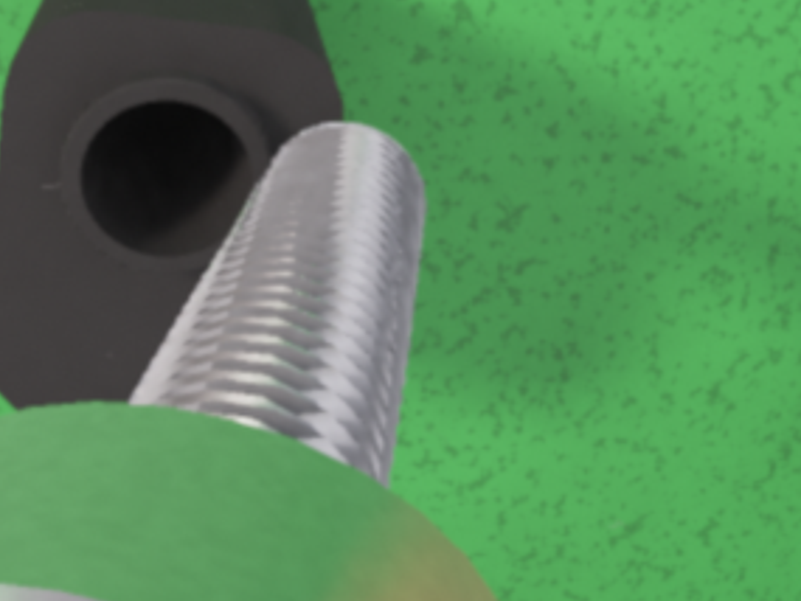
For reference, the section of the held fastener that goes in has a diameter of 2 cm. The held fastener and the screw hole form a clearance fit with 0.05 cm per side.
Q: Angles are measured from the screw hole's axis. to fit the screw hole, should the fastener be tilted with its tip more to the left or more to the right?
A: left

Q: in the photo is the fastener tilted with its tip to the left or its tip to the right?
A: right

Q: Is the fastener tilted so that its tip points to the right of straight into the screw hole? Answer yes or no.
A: yes

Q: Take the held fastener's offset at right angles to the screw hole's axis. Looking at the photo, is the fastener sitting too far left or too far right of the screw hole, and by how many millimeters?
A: Too far right, 21 mm

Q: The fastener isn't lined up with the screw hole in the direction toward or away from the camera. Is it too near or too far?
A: Too far

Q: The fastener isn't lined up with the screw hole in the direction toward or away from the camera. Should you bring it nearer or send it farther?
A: Nearer

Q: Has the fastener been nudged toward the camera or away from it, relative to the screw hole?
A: Away from it

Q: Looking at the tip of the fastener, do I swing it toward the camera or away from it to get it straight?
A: Toward
